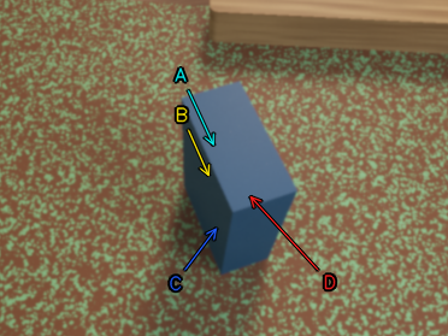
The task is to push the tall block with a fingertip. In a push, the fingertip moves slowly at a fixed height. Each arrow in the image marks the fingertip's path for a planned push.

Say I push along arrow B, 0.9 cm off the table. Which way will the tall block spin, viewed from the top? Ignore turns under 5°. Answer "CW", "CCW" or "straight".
straight

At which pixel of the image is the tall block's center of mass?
(229, 187)

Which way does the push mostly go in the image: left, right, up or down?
down

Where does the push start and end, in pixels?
From (188, 130) to (208, 175)
